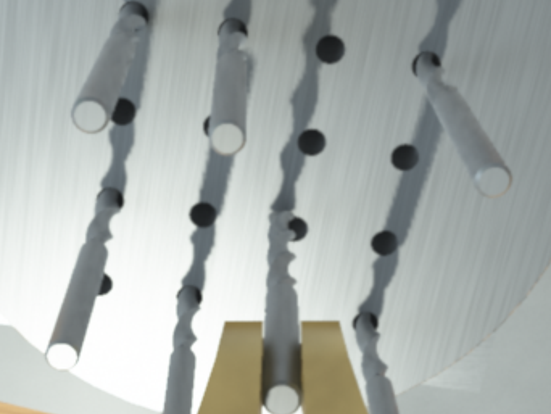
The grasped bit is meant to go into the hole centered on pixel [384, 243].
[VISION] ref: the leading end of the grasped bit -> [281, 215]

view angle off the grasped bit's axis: 16 degrees
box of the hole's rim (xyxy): [370, 230, 398, 255]
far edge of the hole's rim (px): [386, 255]
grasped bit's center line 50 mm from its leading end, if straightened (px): [293, 380]
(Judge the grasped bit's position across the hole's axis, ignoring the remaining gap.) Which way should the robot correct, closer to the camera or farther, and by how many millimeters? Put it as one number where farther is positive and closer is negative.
+8.3 mm
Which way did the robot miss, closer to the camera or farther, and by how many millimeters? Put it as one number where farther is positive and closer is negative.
-8.3 mm
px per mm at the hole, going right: 6.3
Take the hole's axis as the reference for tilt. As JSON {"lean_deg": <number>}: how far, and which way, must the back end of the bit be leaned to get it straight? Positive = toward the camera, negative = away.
{"lean_deg": -6}
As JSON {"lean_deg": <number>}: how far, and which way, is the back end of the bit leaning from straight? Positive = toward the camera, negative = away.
{"lean_deg": 6}
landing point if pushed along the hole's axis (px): [281, 213]
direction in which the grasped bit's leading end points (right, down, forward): [0.01, -0.31, 0.95]
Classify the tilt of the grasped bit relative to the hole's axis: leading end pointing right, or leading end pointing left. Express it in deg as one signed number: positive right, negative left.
0
